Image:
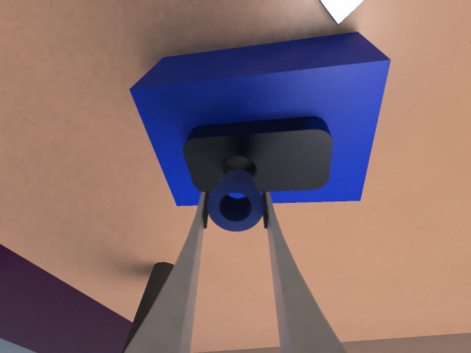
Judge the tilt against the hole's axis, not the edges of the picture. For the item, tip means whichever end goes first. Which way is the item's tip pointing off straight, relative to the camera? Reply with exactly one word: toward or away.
away

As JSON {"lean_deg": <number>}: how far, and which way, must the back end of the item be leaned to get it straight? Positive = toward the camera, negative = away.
{"lean_deg": -18}

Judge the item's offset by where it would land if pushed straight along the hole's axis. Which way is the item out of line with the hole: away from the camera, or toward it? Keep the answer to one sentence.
It is out of line toward the camera.

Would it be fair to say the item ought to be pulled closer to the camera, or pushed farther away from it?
pushed
